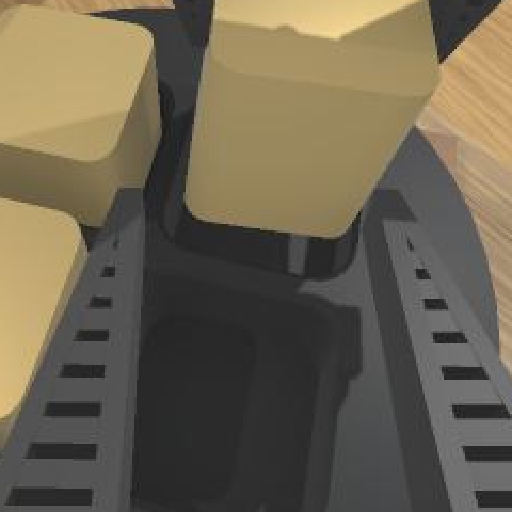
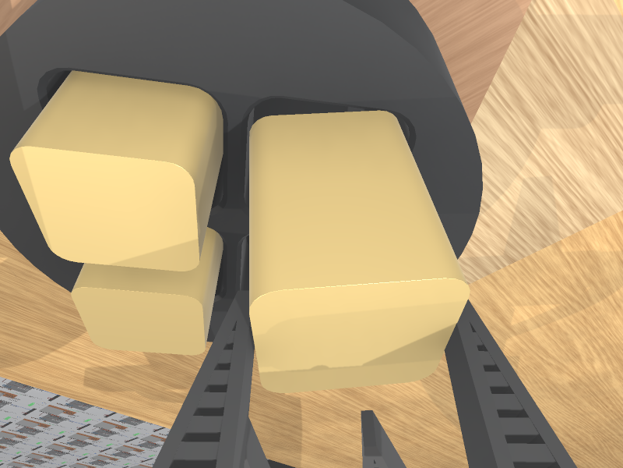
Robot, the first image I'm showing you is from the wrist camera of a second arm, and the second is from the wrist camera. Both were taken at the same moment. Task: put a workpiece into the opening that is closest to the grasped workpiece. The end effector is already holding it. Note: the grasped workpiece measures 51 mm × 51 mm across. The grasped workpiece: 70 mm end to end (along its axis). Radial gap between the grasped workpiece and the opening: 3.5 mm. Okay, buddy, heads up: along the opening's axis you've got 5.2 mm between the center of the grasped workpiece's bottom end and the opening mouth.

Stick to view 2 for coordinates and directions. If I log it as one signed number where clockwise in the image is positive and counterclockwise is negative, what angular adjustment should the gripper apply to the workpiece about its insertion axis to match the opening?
8°
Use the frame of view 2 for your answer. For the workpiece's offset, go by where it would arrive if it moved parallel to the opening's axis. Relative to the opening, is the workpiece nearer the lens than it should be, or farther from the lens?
Nearer
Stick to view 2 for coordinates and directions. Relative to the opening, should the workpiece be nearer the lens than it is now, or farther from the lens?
Farther
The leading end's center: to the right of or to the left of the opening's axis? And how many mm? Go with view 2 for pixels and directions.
right, 0.9 mm
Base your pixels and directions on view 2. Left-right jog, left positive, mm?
0.9 mm
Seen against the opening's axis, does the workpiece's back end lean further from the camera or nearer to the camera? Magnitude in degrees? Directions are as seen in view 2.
nearer, 2°
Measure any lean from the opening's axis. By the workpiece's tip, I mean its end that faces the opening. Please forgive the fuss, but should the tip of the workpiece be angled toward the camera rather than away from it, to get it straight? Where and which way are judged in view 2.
Yes
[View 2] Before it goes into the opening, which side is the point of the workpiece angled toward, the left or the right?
It's angled toward the left.
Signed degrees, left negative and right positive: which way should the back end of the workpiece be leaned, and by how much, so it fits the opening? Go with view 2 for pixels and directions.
-6°
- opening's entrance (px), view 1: (266, 176)
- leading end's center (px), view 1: (270, 157)
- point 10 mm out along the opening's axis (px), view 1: (268, 161)
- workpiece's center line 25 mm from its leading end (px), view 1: (285, 111)
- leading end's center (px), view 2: (323, 174)
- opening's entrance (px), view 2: (321, 174)
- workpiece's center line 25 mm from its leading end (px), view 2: (332, 222)
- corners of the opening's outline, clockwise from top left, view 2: (248, 96), (419, 119), (375, 232), (242, 218)
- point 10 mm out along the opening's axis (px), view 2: (321, 192)
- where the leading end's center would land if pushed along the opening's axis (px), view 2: (323, 165)
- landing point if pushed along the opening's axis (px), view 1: (268, 165)
